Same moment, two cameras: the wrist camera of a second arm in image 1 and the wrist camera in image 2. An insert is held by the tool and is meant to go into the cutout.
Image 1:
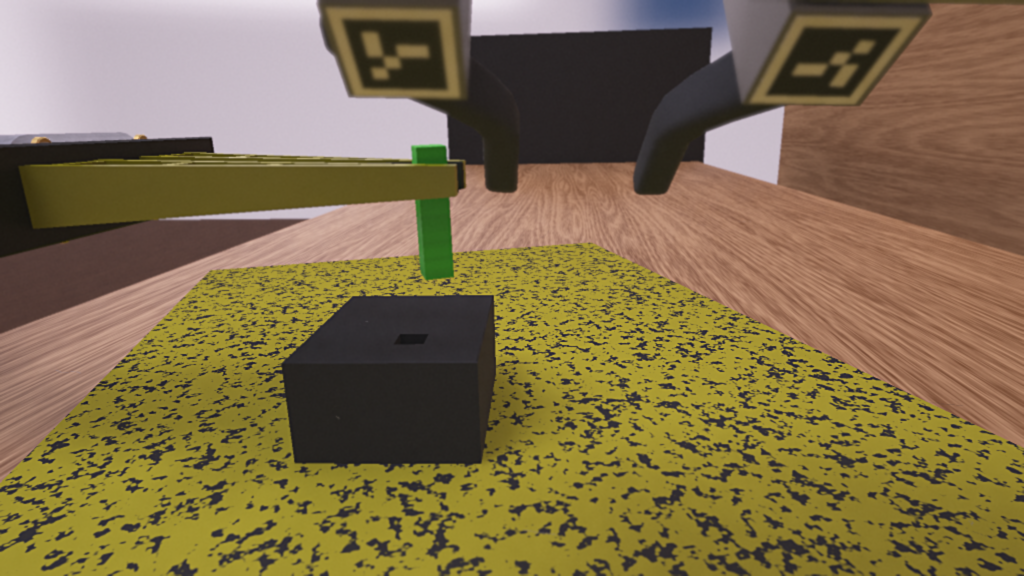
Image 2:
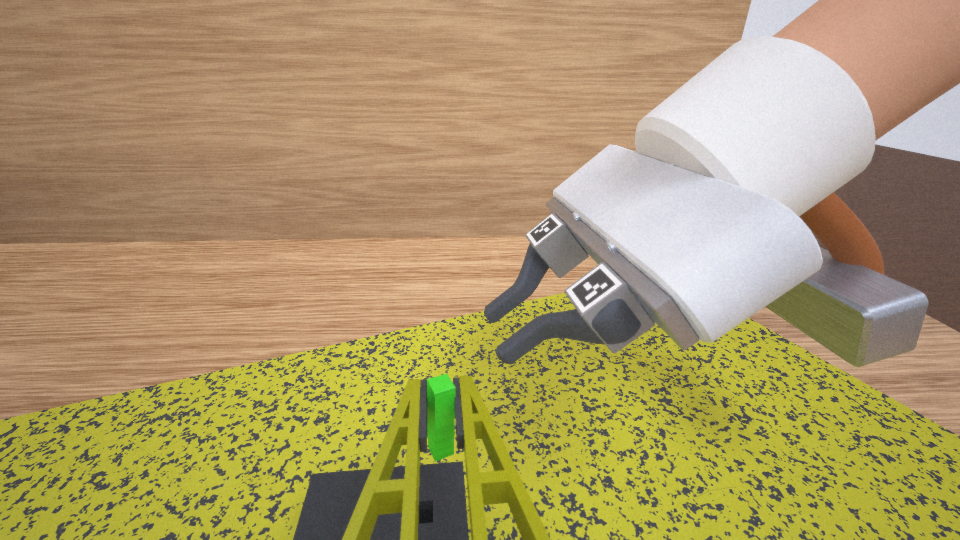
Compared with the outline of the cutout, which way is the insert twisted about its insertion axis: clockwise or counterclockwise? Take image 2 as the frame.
It's twisted counterclockwise.
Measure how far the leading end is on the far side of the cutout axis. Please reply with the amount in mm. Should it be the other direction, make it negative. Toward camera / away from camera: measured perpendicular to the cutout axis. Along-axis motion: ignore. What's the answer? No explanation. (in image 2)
+9.1
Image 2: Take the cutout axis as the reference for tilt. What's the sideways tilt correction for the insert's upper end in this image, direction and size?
Left, 2°
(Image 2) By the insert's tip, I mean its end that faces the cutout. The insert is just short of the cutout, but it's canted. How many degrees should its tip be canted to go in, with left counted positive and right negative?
-2°
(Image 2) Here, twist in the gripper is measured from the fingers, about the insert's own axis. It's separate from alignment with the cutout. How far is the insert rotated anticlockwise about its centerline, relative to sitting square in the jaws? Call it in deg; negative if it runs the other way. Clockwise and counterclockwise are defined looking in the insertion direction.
+21
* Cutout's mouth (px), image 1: (411, 338)
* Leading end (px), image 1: (437, 275)
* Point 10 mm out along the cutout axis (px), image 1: (409, 304)
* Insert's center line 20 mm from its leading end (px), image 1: (431, 197)
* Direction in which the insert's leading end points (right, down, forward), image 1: [0.03, 0.95, 0.30]
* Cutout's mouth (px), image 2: (421, 512)
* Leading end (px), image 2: (440, 450)
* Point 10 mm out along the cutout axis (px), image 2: (420, 494)
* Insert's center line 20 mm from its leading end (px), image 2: (440, 410)
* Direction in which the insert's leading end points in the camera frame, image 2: [-0.04, 0.89, 0.45]
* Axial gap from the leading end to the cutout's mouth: 20.3 mm
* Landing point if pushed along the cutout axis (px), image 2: (442, 485)
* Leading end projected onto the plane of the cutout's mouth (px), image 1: (441, 349)
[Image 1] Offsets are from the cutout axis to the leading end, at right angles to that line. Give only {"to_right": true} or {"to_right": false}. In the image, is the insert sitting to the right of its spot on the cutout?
{"to_right": true}
